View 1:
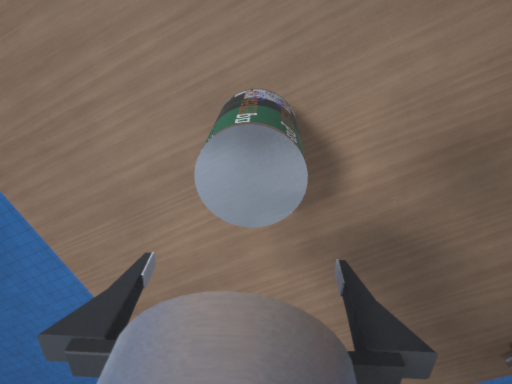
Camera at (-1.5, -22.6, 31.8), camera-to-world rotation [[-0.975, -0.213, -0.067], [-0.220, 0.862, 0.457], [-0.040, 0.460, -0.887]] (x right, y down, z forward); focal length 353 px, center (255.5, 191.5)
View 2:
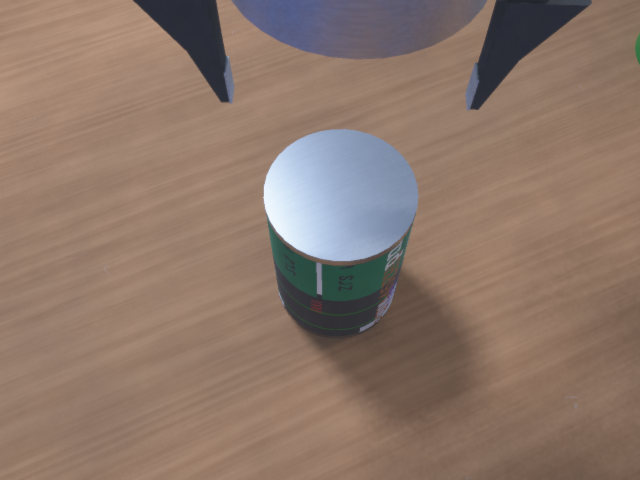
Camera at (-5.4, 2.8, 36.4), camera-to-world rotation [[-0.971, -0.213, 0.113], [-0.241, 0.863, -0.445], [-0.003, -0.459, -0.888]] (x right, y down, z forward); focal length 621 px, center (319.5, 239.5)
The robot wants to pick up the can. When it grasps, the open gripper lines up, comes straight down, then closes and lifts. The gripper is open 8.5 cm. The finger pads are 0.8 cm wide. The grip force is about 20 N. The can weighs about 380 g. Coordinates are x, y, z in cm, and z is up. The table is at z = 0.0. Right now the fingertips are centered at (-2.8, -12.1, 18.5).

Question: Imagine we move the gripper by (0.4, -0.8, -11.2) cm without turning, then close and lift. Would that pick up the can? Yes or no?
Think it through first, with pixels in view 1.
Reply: Open fingertips: (194, 154) and (309, 157)
Their height above the table: 7.3 cm
Way in: clear.
The fingers overlap it by 3.7 cm from their tips.
Width at the pads: 7.3 cm
Once gripped, the pads press on it head-on.
Weight: about 380 g
Center of mass: (254, 149), 0.2 cm horizontally from the middle of where it's gripped
The pads can hold that.
Answer: Yes

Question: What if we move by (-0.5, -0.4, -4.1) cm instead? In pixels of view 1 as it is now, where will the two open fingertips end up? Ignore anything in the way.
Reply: (186, 209) and (335, 214)

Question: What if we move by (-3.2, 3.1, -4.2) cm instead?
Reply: (221, 265) and (357, 270)

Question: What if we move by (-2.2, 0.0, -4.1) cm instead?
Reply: (213, 222) and (361, 227)

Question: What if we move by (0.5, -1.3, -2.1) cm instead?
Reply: (159, 211) and (326, 217)
